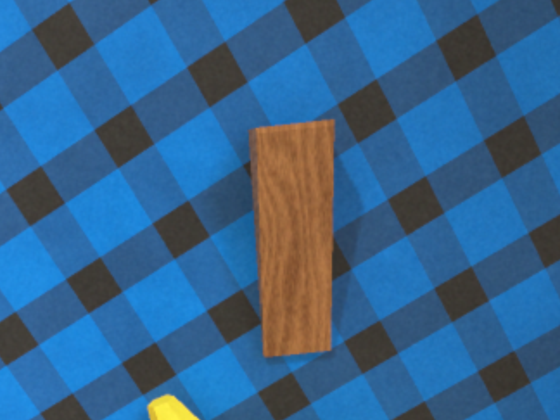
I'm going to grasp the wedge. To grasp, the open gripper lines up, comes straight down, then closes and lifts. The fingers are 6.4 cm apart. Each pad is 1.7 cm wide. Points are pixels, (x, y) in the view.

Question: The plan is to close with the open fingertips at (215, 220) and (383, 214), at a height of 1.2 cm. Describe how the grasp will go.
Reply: It's held firmly, and lifts cleanly.
